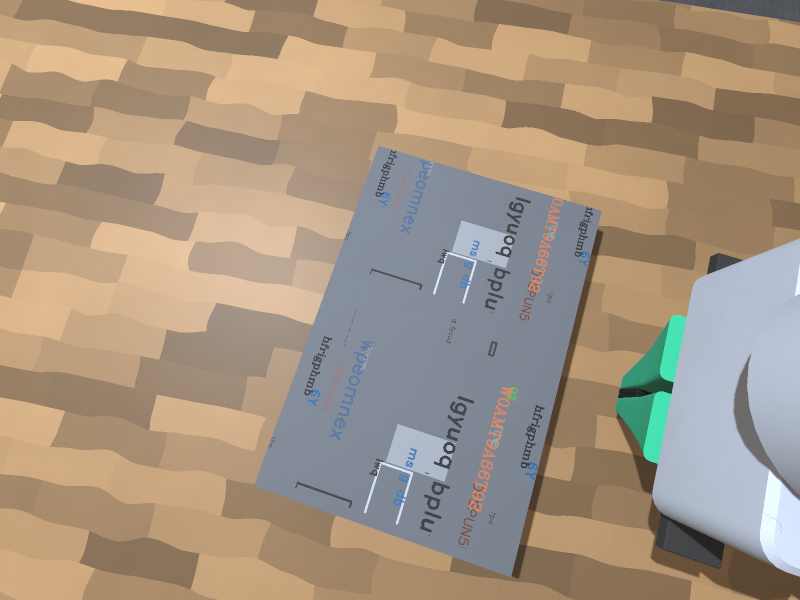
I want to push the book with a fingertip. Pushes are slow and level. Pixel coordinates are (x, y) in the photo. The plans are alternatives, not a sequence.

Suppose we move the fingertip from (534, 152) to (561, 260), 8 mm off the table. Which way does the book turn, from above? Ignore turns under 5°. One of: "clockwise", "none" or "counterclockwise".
clockwise

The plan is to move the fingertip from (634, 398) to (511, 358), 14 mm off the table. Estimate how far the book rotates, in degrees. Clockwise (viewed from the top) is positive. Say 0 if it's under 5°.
0

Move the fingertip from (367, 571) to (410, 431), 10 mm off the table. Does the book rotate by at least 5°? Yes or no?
No

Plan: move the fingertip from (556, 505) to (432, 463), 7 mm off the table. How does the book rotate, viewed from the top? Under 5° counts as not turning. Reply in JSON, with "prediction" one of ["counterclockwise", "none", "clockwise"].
{"prediction": "clockwise"}

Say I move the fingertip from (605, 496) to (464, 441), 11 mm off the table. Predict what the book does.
It slides, and turns clockwise by about 15° (seen from above).

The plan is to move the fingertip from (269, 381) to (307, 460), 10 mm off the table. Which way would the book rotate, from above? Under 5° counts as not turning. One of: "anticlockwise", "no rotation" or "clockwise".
anticlockwise

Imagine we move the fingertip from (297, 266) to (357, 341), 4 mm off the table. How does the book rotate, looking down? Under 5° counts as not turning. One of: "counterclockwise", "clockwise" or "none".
counterclockwise

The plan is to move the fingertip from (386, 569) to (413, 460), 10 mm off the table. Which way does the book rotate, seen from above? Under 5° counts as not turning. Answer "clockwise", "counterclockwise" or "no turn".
no turn

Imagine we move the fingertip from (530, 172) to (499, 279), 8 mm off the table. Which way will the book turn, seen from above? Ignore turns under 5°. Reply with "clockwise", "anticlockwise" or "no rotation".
clockwise

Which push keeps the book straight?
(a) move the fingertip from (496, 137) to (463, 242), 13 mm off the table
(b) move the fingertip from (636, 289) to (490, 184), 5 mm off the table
(a)

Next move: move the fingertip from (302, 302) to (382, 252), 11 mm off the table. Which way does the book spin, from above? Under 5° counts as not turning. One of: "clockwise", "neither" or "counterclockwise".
clockwise
